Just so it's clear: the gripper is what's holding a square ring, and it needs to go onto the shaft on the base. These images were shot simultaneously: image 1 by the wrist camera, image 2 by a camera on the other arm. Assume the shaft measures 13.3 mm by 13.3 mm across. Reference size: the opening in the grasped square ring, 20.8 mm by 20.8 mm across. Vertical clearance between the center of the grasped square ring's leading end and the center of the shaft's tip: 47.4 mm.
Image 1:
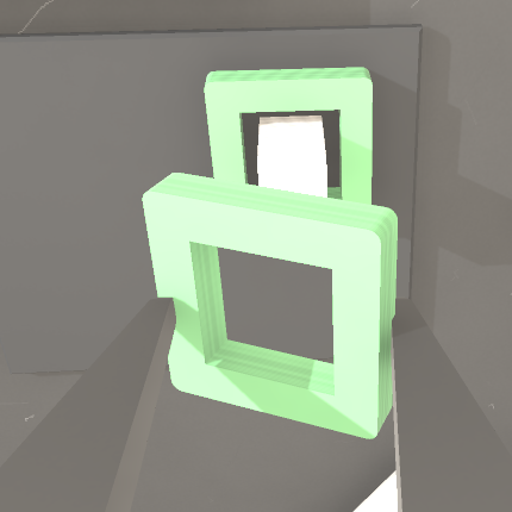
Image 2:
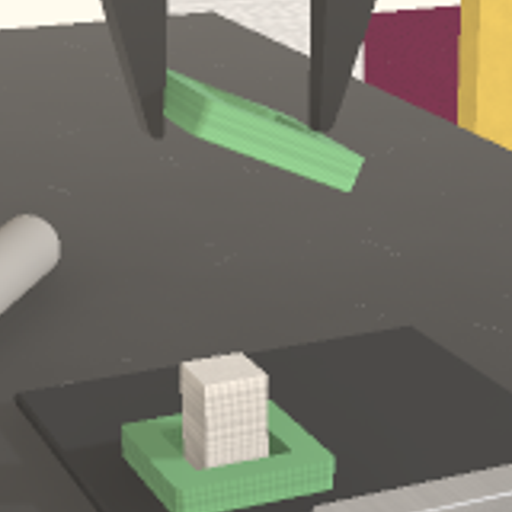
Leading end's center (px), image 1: [284, 295]
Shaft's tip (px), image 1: [293, 191]
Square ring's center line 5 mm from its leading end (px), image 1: [269, 313]
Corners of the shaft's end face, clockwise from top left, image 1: [257, 161], [326, 159], [328, 220], [261, 223]
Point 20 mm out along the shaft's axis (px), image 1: [294, 242]
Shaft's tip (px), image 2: [223, 368]
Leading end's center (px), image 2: [238, 143]
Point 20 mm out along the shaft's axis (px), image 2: [220, 273]
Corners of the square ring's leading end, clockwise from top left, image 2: [129, 93], [278, 149], [352, 194], [193, 136]
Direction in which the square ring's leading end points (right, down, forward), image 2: [-0.38, 0.90, 0.21]
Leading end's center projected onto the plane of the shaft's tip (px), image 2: [243, 379]
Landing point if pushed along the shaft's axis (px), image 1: [283, 160]
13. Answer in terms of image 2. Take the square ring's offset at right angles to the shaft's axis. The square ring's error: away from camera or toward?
Toward the camera.
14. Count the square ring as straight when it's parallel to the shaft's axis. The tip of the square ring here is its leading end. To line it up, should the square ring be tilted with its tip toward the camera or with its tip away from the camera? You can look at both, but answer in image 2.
Tilt it 9° with its tip away from the camera.
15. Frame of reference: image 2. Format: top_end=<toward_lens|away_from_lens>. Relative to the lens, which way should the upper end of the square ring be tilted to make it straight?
top_end=toward_lens
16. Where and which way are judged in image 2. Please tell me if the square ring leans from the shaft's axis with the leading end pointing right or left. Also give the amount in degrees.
Left, 24°
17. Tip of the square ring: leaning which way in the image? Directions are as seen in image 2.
Left
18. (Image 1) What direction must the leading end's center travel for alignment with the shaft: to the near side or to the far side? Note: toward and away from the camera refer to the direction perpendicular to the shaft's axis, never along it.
Far side
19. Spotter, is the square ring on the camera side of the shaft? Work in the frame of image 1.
Yes
